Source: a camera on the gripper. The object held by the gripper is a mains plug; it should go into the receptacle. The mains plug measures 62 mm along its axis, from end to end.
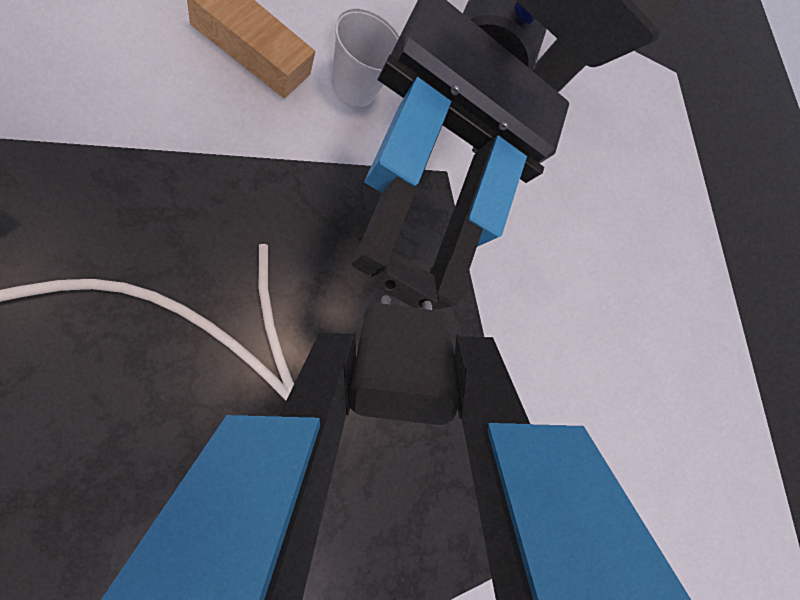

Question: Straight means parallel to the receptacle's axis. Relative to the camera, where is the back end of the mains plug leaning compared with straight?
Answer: Toward the camera
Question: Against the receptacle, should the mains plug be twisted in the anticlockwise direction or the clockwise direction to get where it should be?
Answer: clockwise
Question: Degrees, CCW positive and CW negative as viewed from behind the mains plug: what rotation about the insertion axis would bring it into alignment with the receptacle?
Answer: -25.5°
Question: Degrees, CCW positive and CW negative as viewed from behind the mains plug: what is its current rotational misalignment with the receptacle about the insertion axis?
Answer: 25.5°
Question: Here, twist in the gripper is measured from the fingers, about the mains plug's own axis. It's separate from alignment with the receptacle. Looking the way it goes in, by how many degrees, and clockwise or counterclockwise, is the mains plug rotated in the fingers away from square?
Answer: It's rotated 7.4° clockwise away from square.
